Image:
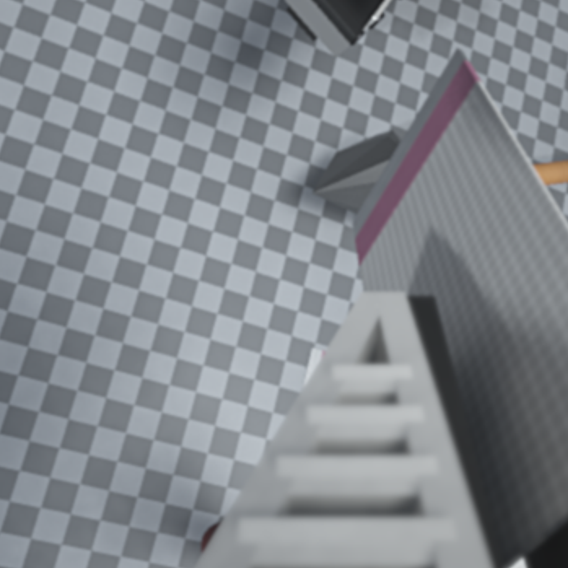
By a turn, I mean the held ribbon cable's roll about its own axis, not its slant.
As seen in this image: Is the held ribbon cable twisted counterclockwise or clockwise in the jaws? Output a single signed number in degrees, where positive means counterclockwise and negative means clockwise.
-24.7
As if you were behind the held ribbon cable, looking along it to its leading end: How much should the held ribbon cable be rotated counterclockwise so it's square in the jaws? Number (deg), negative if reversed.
24.7
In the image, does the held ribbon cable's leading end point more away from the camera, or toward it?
Away
